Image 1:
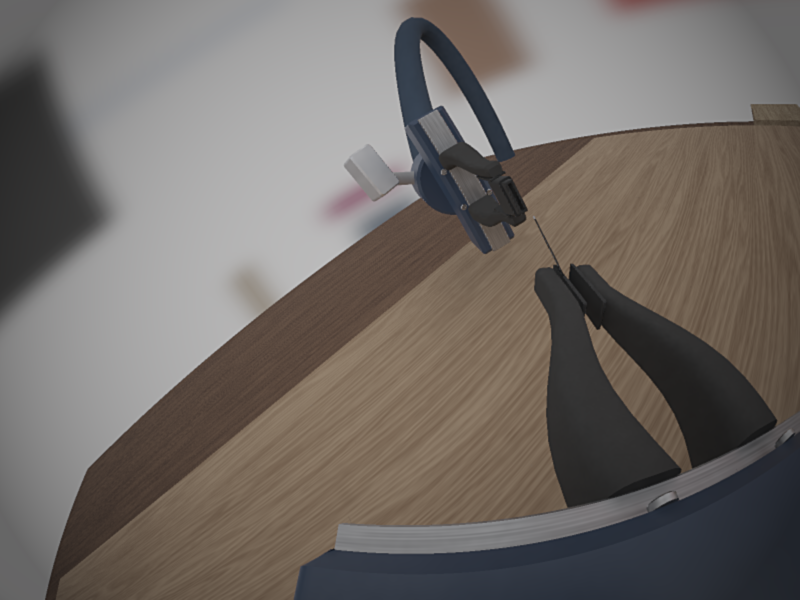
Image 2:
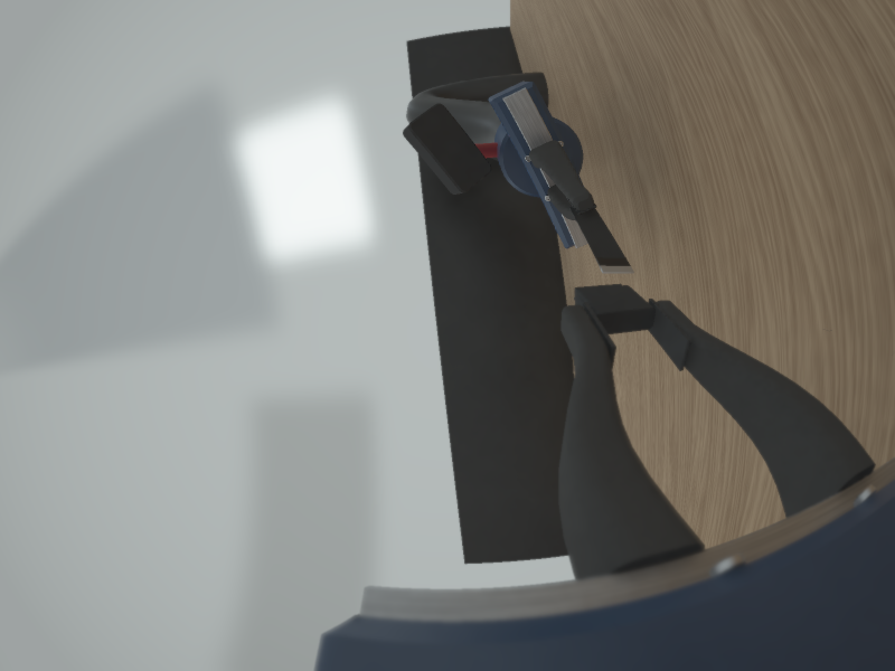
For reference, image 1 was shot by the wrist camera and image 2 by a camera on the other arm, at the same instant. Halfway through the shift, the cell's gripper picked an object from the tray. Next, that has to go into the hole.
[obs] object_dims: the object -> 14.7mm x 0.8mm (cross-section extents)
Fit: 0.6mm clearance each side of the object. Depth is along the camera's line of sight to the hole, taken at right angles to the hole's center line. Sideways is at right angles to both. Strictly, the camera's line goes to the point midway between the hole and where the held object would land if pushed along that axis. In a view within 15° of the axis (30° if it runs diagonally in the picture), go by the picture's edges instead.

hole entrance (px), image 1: [516, 197]
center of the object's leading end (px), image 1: [539, 228]
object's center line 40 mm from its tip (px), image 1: [558, 265]
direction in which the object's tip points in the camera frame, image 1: [0.19, -0.54, 0.82]
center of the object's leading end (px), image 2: [618, 272]
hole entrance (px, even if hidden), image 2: [597, 291]
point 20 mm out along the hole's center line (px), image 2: [579, 272]
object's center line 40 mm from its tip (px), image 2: [591, 223]
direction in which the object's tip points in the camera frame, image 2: [-0.01, 0.73, -0.68]
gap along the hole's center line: 14.4 mm
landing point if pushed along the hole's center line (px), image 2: [634, 286]
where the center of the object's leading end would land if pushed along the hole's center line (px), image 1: [528, 224]

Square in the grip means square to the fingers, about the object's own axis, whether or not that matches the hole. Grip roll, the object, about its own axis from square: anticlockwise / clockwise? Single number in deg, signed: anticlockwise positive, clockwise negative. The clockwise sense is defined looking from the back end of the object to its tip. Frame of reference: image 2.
27.9

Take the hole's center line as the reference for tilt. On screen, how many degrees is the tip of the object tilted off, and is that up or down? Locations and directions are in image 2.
15.6°, down

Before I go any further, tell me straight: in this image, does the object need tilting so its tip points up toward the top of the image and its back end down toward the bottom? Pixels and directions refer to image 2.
Yes

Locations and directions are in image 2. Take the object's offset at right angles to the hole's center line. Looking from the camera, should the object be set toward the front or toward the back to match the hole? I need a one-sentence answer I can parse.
It should be set toward the front.

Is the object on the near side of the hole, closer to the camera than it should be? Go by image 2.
No

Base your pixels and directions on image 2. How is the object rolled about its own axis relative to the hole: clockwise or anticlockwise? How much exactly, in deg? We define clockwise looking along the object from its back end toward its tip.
anticlockwise, 2.1°
